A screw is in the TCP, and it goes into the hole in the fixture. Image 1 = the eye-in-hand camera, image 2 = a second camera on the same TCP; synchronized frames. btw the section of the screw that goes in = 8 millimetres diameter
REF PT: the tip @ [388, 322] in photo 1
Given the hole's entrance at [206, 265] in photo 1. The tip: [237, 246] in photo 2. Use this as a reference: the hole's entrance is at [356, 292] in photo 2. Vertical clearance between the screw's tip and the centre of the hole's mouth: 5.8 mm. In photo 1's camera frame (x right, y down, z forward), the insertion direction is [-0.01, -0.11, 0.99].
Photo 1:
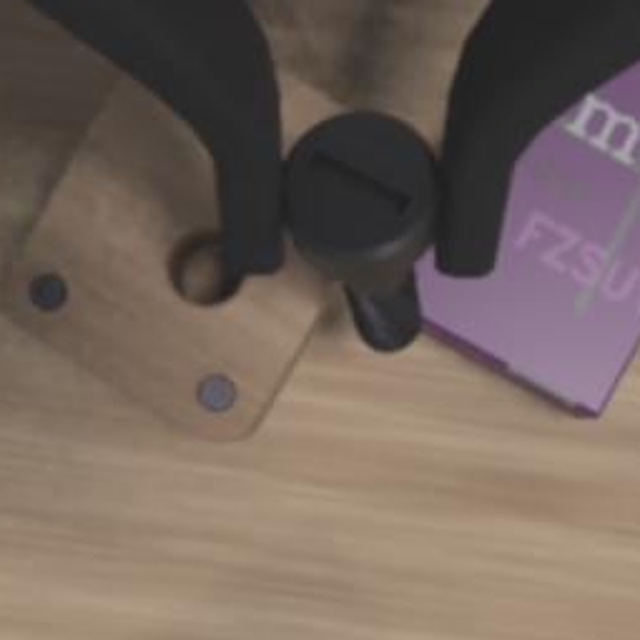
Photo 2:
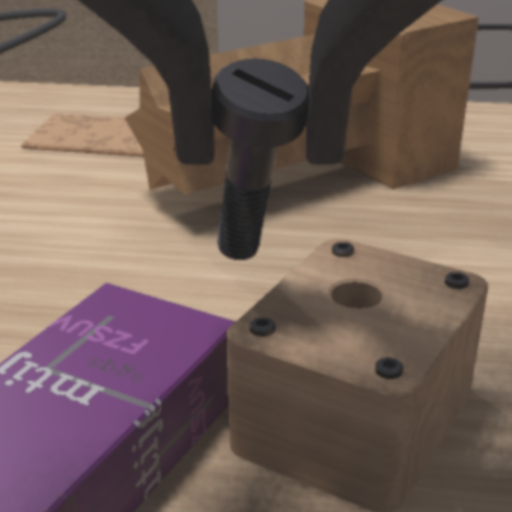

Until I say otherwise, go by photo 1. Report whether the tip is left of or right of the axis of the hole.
right

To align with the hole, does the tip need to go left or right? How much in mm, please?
left, 22 mm

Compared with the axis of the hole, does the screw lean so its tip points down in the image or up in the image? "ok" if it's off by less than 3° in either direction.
down

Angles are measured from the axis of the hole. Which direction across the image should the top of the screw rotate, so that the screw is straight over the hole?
Right

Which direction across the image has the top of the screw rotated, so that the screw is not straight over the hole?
Left

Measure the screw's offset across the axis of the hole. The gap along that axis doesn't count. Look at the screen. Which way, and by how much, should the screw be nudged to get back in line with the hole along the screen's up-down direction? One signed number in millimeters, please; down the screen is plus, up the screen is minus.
-7 mm

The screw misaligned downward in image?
Yes
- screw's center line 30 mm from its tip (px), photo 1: [363, 208]
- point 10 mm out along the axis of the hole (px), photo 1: [199, 256]
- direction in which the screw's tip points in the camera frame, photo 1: [0.11, 0.19, 0.97]
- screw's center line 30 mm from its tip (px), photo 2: [258, 114]
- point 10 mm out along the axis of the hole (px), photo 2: [360, 244]
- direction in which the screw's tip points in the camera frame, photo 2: [-0.13, 0.62, 0.78]
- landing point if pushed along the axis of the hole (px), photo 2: [238, 273]
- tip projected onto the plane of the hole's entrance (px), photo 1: [386, 325]

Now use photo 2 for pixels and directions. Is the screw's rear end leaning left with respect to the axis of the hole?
no

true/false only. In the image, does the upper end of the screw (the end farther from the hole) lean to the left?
false
